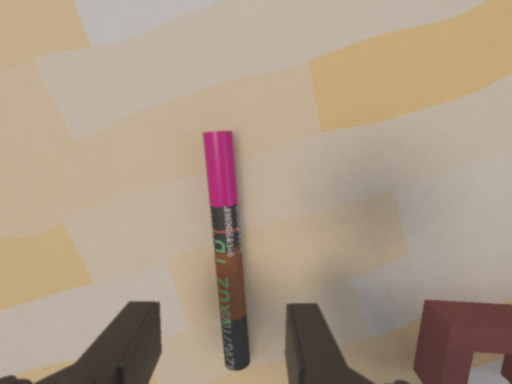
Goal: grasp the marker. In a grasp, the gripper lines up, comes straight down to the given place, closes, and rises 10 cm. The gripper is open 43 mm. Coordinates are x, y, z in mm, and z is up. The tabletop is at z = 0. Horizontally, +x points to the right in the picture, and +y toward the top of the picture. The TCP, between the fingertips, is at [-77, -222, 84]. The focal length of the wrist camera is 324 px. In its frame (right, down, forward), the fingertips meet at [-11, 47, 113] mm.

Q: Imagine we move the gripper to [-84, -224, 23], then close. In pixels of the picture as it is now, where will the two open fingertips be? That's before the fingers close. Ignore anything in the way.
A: [182, 264] and [262, 265]

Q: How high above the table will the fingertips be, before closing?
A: 23 mm

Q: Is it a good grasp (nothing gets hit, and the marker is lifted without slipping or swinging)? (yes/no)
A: no
